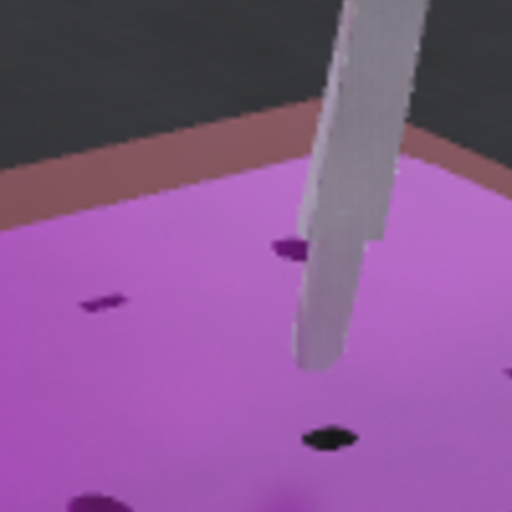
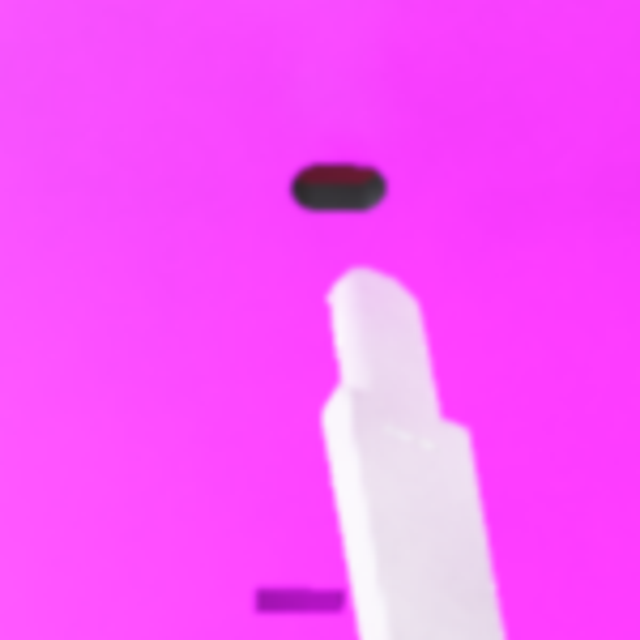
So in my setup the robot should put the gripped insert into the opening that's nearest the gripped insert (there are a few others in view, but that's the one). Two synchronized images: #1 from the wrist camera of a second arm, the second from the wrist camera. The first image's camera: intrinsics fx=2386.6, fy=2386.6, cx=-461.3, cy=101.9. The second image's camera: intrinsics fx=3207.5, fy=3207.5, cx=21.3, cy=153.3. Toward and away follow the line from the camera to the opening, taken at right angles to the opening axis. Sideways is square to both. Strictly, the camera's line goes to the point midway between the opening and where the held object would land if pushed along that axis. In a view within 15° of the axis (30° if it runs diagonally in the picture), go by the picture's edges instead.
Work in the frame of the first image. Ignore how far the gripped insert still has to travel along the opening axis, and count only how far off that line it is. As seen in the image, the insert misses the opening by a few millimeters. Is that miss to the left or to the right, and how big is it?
To the left, 2.5 mm
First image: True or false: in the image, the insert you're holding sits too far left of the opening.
True
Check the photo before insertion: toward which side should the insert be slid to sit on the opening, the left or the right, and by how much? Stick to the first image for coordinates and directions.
The right, 2.5 mm
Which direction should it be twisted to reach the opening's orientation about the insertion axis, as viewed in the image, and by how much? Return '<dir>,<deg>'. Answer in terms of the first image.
counterclockwise,23
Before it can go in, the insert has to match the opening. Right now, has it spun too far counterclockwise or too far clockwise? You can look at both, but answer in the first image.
clockwise
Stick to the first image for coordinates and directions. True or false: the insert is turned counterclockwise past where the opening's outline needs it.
False
